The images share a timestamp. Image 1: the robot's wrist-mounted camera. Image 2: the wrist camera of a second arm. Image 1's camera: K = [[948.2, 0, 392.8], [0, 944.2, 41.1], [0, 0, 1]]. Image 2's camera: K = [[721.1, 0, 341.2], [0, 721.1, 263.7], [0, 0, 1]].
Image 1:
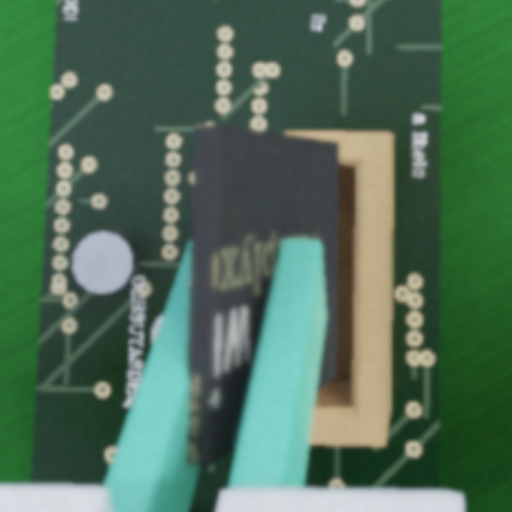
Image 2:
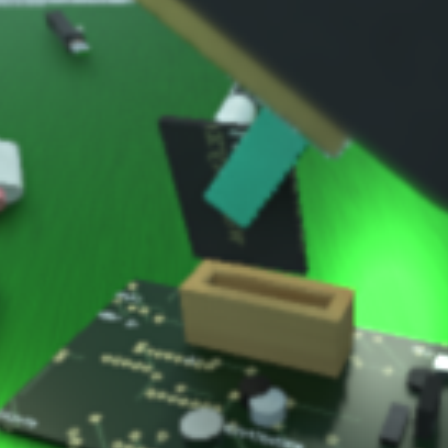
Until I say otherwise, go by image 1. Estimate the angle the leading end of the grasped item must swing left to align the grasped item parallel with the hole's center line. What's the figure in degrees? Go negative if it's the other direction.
+11

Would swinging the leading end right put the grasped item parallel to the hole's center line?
no

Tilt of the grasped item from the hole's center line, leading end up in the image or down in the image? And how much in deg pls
down, 2°

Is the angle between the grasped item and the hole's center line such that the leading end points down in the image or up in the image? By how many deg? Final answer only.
down, 2°

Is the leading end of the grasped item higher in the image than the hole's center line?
yes

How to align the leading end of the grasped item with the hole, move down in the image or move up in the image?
down

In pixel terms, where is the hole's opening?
[333, 285]

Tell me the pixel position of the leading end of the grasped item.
[328, 256]

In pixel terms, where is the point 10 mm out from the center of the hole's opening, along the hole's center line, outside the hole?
[323, 299]

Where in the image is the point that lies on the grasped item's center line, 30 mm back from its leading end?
[212, 287]

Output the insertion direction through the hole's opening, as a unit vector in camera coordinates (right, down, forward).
[0.04, 0.11, 0.99]

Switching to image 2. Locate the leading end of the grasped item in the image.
[250, 264]

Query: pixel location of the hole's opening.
[268, 288]

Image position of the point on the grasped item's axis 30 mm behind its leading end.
[224, 134]

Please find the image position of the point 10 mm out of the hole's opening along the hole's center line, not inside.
[266, 245]

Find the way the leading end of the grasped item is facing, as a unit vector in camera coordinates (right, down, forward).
[0.07, 0.74, 0.67]

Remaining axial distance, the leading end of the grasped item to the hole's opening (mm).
5 mm

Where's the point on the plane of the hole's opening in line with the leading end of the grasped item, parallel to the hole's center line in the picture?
[251, 285]

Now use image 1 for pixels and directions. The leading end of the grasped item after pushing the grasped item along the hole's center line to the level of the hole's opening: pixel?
[333, 251]
